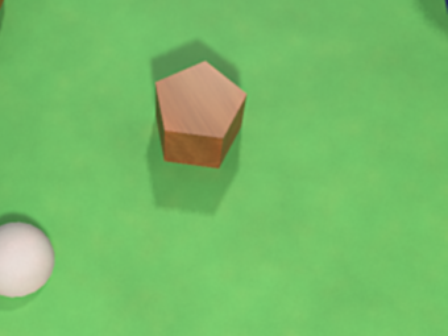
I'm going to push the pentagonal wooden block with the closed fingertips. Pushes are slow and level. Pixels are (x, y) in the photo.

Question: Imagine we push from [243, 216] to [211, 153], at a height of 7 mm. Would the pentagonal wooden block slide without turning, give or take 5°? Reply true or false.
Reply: true
